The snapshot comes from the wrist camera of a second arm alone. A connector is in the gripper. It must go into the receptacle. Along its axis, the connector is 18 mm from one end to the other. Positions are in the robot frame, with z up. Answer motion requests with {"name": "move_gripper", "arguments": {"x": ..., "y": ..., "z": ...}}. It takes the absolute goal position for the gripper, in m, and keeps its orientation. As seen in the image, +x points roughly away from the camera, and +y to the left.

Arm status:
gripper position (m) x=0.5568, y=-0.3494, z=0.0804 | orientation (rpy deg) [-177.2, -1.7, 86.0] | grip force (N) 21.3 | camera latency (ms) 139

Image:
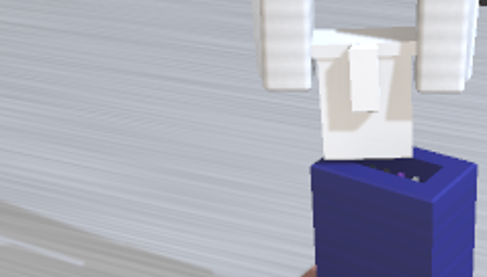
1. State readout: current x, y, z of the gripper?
x=0.5568, y=-0.3494, z=0.0804
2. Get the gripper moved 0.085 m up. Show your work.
Now at x=0.5568, y=-0.3494, z=0.0804
Move by x=0.0000, y=0.0000, z=0.0850
x: 0.5568 + 0.0000 = 0.5568
y: -0.3494 + 0.0000 = -0.3494
z: 0.0804 + 0.0850 = 0.1654
So: {"name": "move_gripper", "arguments": {"x": 0.5568, "y": -0.3494, "z": 0.1654}}
